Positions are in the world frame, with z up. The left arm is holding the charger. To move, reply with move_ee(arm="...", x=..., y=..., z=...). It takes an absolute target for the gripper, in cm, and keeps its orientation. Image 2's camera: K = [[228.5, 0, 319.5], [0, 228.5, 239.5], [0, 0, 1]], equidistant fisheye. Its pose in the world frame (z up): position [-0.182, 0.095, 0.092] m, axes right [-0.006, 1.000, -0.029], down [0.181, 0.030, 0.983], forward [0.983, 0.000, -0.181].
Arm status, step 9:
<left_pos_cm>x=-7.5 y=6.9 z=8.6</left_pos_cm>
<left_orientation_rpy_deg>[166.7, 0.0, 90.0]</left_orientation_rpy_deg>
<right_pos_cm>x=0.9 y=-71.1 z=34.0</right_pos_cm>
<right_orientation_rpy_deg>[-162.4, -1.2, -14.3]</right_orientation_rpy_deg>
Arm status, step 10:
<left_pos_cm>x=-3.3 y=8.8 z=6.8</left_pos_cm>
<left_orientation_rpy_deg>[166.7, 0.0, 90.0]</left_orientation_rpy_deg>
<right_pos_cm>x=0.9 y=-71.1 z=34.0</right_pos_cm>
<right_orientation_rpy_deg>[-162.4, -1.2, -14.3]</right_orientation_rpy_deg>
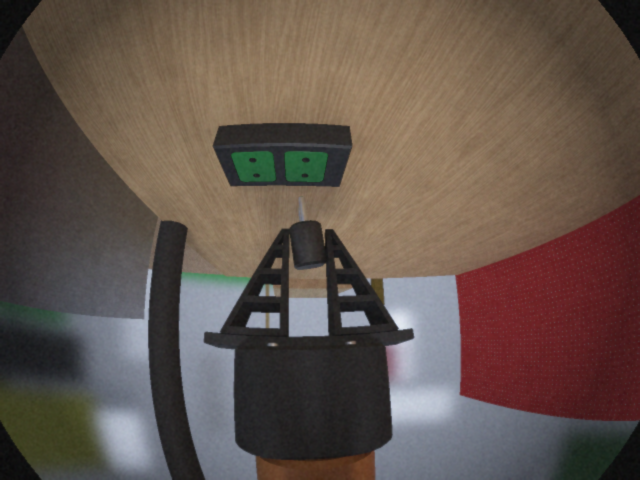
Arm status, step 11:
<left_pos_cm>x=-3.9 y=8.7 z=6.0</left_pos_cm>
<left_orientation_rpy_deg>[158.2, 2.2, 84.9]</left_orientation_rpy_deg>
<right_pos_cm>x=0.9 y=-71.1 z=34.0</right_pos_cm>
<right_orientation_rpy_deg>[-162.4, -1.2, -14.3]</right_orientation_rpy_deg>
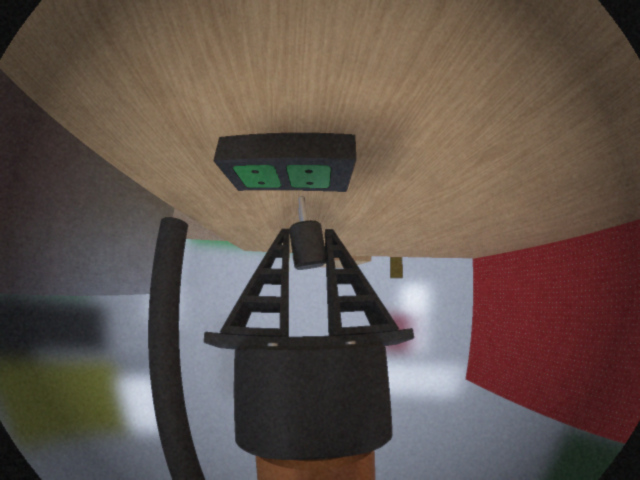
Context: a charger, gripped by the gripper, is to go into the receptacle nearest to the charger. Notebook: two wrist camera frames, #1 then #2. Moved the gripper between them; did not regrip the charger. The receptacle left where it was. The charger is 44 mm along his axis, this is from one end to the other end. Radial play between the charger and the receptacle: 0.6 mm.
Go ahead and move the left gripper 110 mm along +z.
move_ee(arm="left", x=-3.9, y=8.7, z=17.0)
